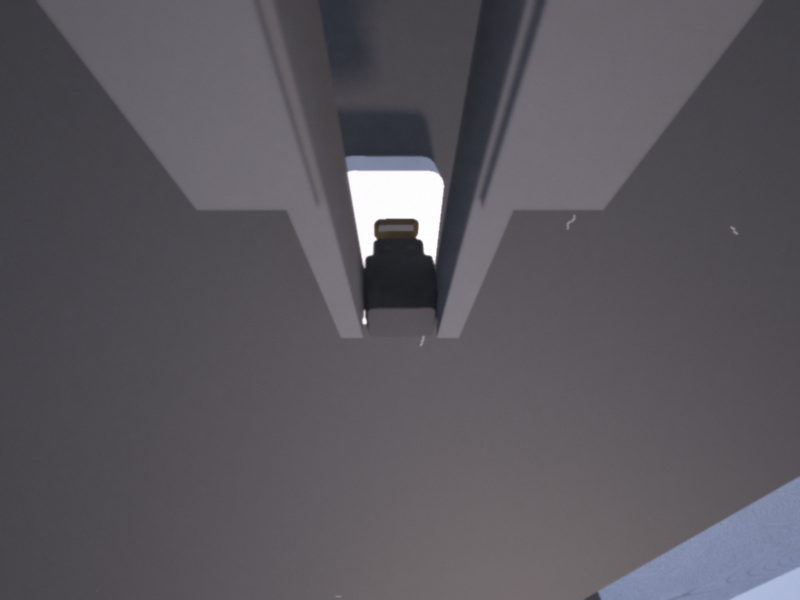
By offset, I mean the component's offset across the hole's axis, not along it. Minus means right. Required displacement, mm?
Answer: -0.9 mm
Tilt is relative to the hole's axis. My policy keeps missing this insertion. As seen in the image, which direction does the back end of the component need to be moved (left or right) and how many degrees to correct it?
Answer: Right, 6 degrees
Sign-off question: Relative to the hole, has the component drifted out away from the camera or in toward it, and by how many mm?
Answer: In toward the camera, 6.6 mm
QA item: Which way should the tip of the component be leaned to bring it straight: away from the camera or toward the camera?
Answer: The tip should be leaned 5° away from the camera.
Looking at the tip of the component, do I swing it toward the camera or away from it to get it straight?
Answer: Away
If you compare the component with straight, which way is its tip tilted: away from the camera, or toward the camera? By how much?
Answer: Toward the camera, 5 degrees
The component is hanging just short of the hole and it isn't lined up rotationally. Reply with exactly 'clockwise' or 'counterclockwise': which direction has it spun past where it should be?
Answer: counterclockwise
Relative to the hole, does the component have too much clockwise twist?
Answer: No.
